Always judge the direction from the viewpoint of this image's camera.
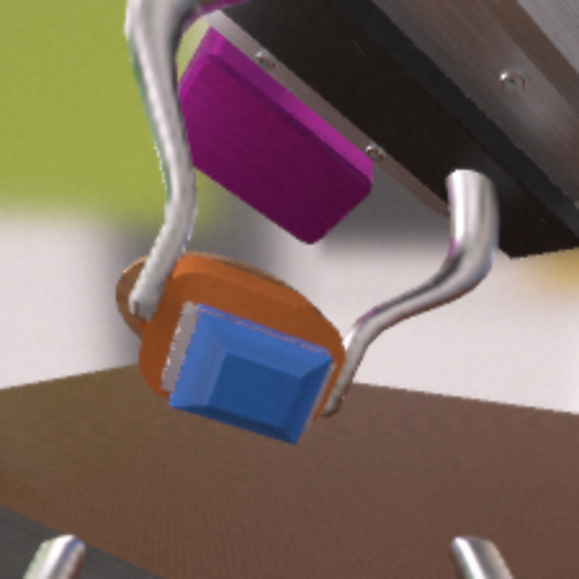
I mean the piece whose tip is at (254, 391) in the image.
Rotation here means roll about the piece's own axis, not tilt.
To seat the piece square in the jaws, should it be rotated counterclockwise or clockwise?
Clockwise
